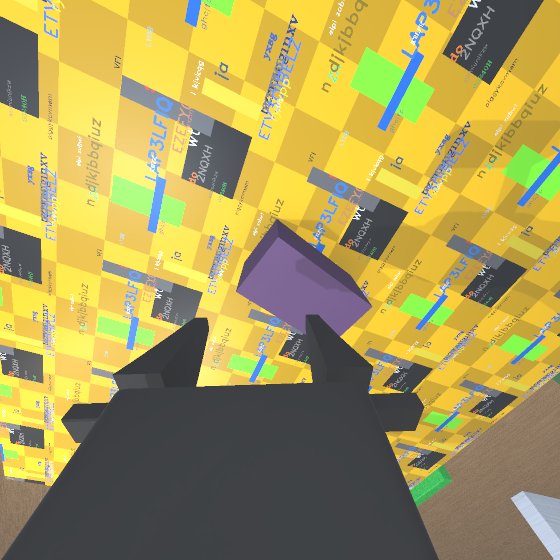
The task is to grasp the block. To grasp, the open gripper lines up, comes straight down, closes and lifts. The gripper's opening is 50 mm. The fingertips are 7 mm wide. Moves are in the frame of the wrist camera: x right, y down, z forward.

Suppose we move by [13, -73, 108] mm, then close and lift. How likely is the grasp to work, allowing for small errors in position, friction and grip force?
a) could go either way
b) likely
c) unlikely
c

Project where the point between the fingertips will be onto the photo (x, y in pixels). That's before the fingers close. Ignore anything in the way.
[281, 226]

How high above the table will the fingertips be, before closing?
27 mm

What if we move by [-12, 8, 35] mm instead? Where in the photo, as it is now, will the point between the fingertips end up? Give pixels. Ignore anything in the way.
[244, 325]

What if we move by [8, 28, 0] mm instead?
[272, 375]

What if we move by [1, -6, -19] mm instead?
[254, 314]

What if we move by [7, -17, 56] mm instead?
[273, 285]

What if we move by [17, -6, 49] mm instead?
[287, 301]

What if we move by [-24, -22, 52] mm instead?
[231, 279]

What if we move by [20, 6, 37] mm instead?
[292, 321]

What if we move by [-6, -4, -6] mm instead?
[242, 315]
